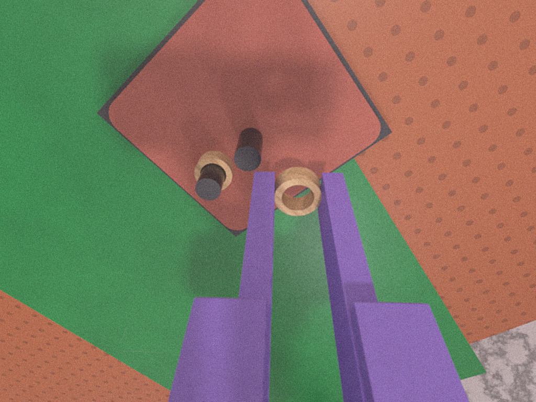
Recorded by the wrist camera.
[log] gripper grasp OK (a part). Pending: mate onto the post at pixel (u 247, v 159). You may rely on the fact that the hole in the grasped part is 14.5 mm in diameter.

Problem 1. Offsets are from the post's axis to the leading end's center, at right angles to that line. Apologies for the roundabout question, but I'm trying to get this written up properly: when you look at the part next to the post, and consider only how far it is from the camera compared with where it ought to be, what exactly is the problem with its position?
It's too far from the camera
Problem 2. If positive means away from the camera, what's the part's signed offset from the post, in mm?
+8.3 mm
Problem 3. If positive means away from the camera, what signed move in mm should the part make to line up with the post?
-8.3 mm
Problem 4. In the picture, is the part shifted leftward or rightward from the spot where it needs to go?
It's shifted rightward.
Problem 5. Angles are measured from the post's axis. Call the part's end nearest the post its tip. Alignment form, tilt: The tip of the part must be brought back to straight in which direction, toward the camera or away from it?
The tip must be brought back 6° away from the camera.
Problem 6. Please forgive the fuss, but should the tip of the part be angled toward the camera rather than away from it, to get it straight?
No
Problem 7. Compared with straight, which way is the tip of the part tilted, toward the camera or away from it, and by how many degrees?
Toward the camera, 6°
